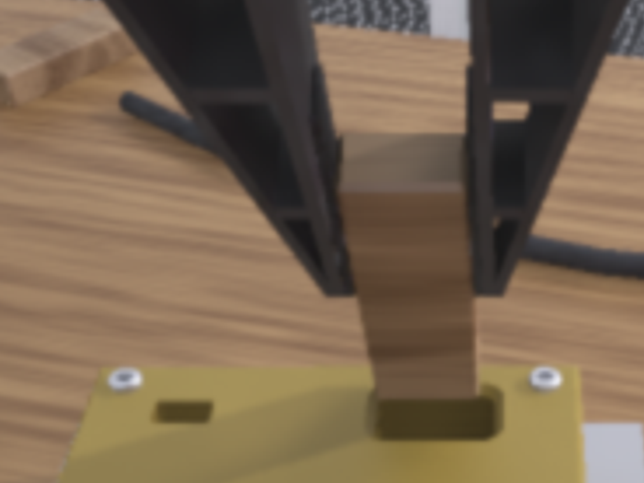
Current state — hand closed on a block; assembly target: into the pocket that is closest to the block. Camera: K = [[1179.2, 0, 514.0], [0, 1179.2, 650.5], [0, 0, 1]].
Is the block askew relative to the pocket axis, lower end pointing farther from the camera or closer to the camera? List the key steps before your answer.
If it were straight, the block would be seen about 54° from end-on
It's seen about 34° from end-on
Its rear end leans 54 - 34 = 20° closer to the camera, so its lower end points farther from the camera
Final answer: farther
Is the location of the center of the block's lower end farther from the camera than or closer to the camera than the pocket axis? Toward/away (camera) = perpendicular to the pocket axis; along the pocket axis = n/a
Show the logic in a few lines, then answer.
Lower end at [428, 376], pocket at [434, 411]
Gap along the axis ≈ 2.7 mm
Pushed straight in, it lands at [429, 391]
Its miss has a component of 20.5 px farther from the camera
Scale that way ≈ 4.09 px/mm
Offset = 20.5 / 4.09 = 5.0 mm
Final answer: farther
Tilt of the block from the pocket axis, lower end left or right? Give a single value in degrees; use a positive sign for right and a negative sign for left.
2
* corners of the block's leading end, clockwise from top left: [383, 356], [473, 356], [473, 396], [381, 396]
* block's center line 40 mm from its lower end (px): [404, 182]
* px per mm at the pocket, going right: 6.8
